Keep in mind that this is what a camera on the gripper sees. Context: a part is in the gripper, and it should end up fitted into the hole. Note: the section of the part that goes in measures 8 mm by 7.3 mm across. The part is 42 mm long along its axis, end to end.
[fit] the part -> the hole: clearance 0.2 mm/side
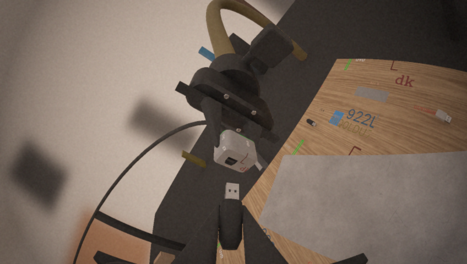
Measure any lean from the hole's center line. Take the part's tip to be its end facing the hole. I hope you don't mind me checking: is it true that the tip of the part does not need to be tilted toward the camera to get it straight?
Yes

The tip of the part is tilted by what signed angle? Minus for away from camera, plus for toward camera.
+4.5°

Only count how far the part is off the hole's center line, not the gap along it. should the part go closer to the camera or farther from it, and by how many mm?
farther from the camera, 2.2 mm

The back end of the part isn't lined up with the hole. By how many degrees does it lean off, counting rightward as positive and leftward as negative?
-3.9°
